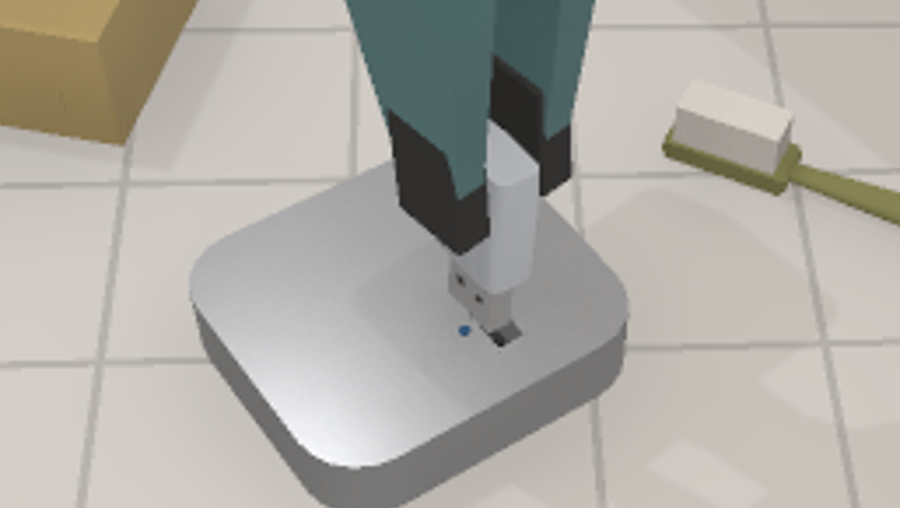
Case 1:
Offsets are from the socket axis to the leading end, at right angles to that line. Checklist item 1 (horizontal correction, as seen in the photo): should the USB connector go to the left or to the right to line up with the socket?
Right

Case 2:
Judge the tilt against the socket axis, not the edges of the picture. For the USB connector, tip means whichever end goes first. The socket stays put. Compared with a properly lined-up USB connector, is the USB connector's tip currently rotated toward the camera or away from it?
The tip is rotated 3° toward the camera.

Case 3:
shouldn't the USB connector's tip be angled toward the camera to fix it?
no

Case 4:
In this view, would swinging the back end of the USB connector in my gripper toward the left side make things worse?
No

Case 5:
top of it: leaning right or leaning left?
right

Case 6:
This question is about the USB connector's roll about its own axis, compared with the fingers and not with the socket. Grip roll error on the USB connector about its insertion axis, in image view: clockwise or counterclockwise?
clockwise

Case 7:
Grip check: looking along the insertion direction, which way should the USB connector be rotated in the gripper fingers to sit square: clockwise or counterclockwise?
Counterclockwise
